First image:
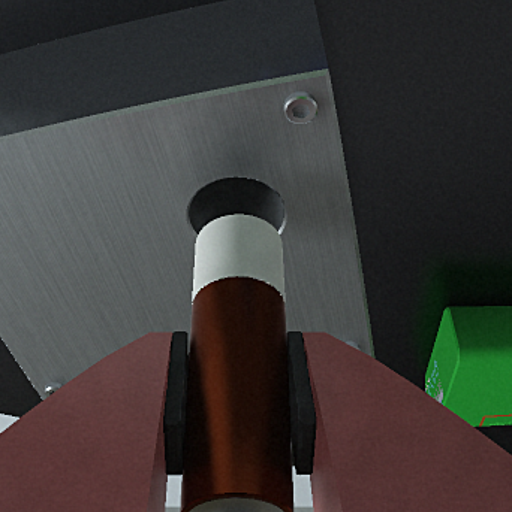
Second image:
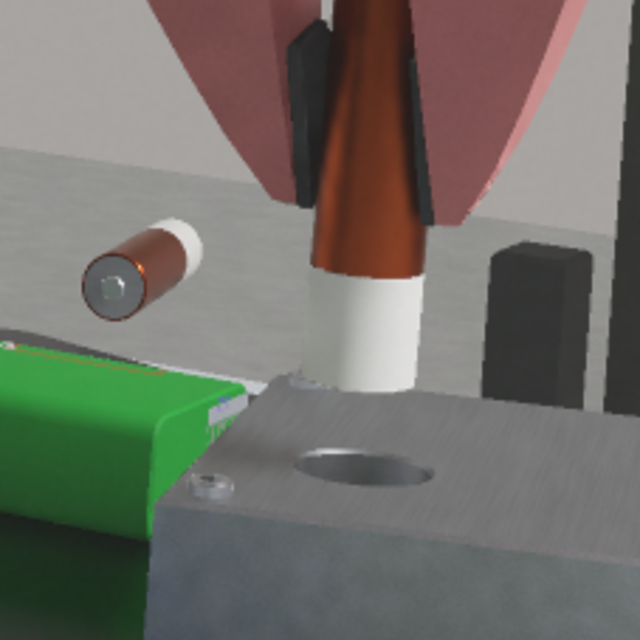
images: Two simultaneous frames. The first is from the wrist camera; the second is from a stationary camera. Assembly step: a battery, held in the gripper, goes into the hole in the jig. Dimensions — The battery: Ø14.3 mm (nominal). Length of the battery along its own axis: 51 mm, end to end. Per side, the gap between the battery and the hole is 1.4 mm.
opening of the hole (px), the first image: x=236, y=216
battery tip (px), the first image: x=239, y=245
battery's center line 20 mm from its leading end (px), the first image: x=238, y=338
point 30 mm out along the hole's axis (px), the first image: x=238, y=346
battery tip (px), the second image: x=357, y=381
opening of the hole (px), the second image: x=363, y=467
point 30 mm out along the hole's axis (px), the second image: x=381, y=227
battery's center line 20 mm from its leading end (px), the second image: x=371, y=220
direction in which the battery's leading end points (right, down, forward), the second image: [-0.09, 1.00, -0.03]
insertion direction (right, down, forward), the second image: [-0.08, 1.00, -0.04]
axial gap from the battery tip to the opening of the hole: 11.3 mm
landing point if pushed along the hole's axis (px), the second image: x=350, y=472
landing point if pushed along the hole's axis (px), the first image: x=238, y=201

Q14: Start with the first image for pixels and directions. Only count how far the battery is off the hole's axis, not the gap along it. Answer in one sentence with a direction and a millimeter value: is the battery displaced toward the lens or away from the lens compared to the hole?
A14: It is displaced 3.5 mm toward the lens.

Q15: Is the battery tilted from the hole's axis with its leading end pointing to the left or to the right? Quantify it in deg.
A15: 1° right

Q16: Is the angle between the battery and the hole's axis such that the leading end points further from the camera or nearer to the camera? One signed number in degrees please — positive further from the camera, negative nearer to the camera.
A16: 0
